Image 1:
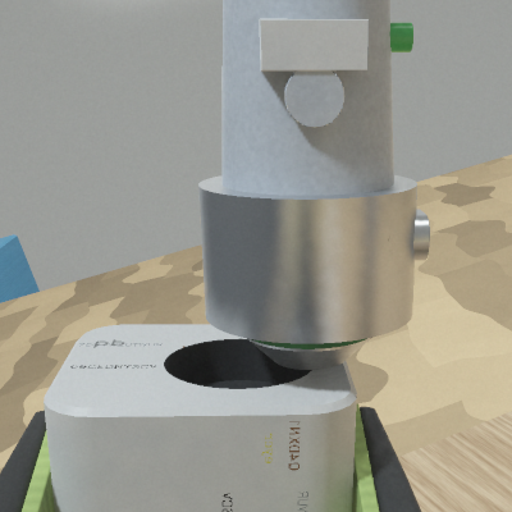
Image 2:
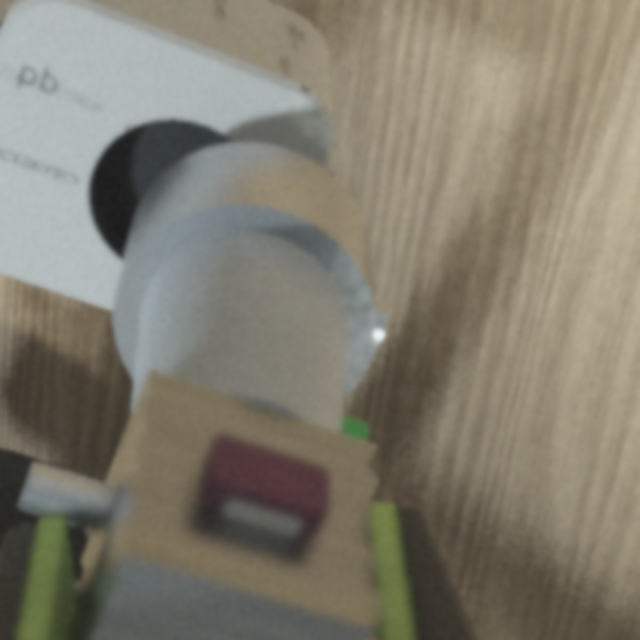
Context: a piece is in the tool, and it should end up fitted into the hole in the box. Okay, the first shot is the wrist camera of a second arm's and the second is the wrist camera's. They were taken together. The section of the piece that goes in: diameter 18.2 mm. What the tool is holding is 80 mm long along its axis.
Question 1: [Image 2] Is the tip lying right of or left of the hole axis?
Right
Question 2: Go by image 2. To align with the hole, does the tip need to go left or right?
Left
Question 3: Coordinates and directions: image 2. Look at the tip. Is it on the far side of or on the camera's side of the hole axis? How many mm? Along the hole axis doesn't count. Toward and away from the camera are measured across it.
Far side, 2.7 mm
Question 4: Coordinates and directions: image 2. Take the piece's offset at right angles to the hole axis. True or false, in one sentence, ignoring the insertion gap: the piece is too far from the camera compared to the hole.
True, it is too far from the camera.
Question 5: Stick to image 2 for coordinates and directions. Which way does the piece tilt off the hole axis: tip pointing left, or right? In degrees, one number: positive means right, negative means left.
1
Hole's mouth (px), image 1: (240, 361)
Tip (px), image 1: (309, 357)
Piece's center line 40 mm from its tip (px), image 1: (307, 48)
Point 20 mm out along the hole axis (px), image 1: (238, 216)
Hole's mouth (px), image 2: (176, 202)
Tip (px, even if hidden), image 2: (253, 233)
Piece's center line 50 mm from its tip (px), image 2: (234, 457)
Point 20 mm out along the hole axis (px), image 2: (167, 278)
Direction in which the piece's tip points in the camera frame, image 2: [-0.07, -0.56, 0.82]
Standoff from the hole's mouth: 0.6 mm
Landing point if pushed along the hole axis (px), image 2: (253, 231)
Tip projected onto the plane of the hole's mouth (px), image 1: (309, 361)
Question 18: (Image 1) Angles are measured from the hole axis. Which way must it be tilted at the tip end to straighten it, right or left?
left
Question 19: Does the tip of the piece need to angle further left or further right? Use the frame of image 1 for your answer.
Further left
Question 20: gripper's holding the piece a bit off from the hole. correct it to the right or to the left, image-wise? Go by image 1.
to the left
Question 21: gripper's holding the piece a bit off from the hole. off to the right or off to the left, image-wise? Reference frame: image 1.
to the right
